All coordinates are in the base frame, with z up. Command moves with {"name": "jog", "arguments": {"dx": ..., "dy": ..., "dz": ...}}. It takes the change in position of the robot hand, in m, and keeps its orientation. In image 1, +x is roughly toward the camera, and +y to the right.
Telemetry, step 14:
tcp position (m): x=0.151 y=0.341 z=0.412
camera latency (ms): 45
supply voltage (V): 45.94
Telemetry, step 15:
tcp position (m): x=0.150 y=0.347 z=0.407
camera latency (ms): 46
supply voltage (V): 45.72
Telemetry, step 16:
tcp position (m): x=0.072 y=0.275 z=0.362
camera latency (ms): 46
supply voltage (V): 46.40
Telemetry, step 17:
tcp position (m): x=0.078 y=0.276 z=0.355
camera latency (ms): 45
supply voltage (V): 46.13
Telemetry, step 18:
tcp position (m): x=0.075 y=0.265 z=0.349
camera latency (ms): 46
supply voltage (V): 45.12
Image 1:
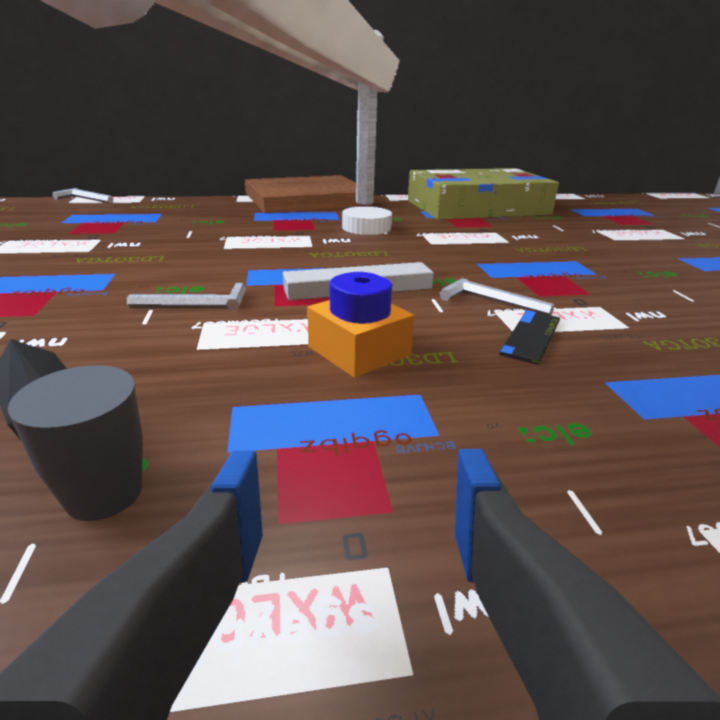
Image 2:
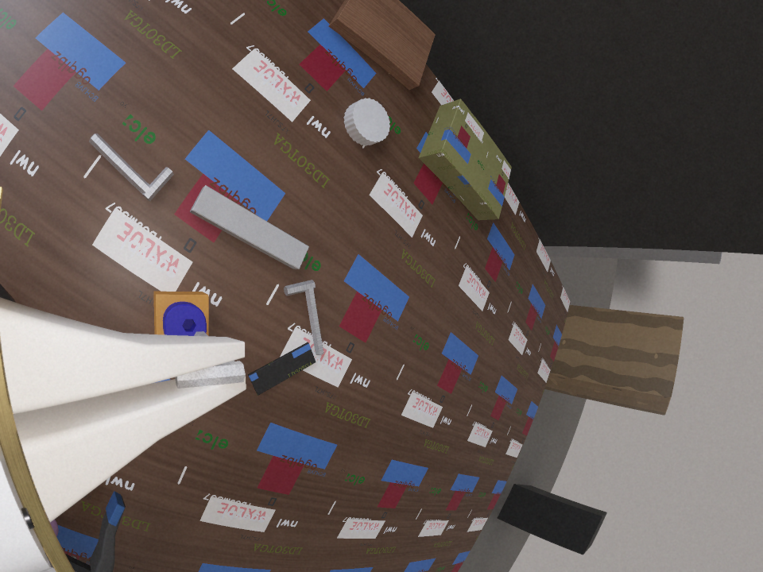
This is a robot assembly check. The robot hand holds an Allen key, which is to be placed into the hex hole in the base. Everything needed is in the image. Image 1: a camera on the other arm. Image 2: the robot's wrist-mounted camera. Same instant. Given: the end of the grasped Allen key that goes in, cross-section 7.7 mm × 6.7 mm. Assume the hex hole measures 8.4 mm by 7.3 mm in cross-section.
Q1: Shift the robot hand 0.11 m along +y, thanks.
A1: {"name": "jog", "arguments": {"dx": 0.000, "dy": 0.110, "dz": 0.000}}
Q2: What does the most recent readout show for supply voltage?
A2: 45.12 V
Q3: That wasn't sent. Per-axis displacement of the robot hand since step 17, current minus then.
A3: x=-0.003 y=-0.011 z=-0.006
